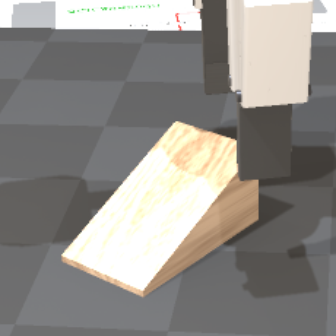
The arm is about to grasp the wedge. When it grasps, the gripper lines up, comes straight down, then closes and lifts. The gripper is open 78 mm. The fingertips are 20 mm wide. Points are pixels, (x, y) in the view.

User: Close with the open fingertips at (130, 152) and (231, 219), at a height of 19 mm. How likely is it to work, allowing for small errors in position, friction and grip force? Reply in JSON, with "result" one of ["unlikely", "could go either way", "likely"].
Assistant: {"result": "could go either way"}
